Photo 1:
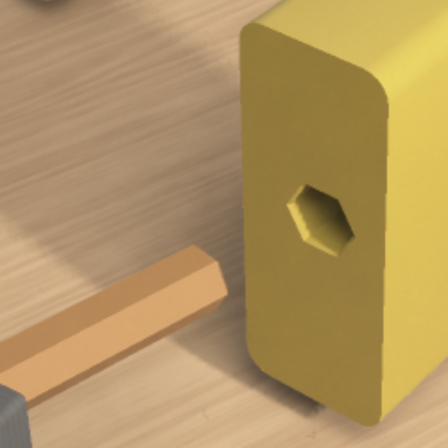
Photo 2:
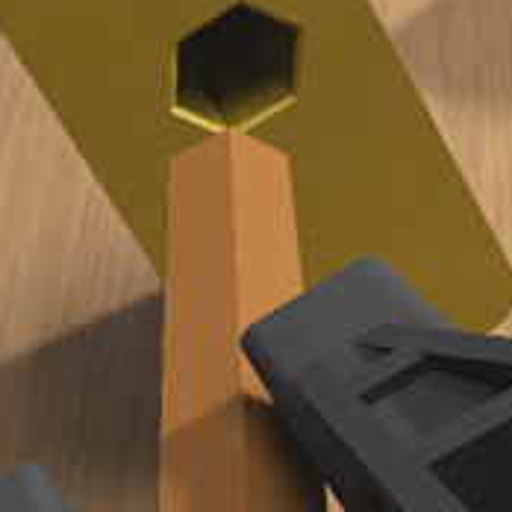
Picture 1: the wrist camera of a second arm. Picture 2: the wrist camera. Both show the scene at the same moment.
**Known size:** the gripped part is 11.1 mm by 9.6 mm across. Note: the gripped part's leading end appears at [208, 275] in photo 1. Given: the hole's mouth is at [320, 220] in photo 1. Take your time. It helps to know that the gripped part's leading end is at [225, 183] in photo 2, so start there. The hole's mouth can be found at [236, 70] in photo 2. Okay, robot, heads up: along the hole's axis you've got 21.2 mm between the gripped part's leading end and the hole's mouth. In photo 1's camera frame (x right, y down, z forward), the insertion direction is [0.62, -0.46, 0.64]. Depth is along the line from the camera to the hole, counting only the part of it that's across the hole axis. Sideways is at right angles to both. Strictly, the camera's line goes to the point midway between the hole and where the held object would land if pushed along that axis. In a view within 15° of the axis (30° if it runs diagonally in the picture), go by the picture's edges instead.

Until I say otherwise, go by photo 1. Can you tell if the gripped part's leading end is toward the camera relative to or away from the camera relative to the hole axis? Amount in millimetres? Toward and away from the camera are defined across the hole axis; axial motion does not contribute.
away, 3.9 mm
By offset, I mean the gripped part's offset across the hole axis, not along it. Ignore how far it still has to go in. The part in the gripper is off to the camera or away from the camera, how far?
Away from the camera, 3.9 mm.
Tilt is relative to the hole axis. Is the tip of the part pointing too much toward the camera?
Yes
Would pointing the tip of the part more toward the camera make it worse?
Yes
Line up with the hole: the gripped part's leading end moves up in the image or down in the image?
down
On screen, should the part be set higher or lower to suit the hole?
lower
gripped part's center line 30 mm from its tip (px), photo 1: [52, 356]
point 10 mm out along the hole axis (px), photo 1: [282, 252]
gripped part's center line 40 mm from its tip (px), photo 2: [234, 420]
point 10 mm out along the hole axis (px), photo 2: [259, 102]
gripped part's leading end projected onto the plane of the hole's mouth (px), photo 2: [180, 108]
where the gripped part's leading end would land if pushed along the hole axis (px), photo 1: [291, 207]
